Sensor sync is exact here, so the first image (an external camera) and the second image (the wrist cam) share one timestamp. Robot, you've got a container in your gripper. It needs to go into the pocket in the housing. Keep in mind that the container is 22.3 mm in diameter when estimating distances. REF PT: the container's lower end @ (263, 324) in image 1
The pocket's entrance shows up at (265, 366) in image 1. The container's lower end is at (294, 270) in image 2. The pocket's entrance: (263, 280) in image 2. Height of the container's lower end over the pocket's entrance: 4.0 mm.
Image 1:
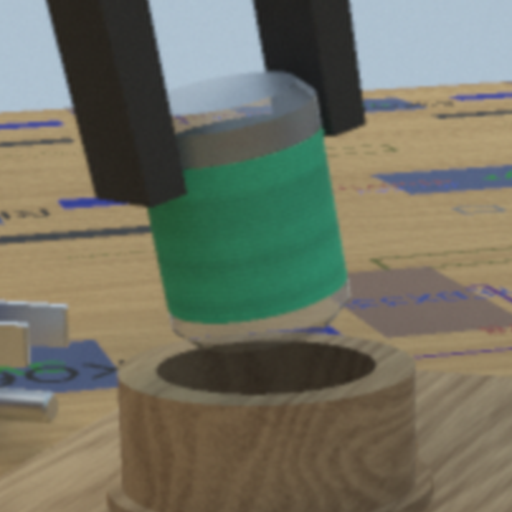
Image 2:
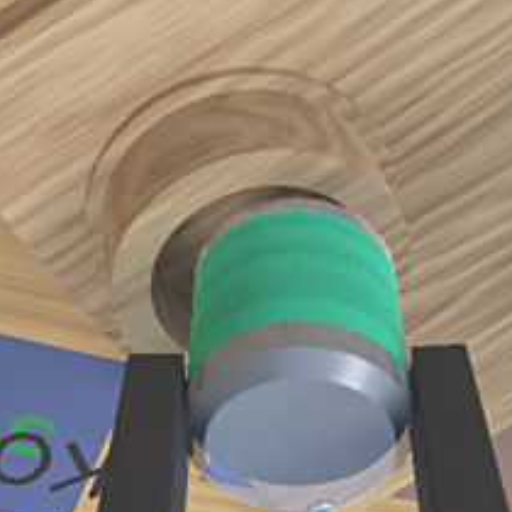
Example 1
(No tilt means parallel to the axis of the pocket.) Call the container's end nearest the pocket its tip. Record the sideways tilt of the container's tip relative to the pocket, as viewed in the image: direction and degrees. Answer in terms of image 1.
Right, 9°

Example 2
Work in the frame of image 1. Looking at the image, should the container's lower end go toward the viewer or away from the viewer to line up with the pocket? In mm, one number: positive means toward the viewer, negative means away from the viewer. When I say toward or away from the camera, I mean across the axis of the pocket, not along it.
+5

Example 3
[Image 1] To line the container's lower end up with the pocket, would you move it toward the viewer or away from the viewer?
Toward

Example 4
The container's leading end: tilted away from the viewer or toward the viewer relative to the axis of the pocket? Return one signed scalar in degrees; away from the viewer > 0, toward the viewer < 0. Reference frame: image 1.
+6

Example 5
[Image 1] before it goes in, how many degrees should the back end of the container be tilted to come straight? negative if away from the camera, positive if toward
-6°
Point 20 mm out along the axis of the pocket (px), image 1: (261, 202)
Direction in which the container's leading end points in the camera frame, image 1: [0.19, 0.92, 0.34]
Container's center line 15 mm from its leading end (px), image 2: (297, 354)
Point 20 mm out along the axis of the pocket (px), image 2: (297, 392)
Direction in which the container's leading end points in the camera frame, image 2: [0.00, -0.38, 0.92]
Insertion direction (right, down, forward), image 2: [-0.18, -0.38, 0.91]
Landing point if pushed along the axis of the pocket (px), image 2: (287, 249)
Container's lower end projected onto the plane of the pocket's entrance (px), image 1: (264, 356)
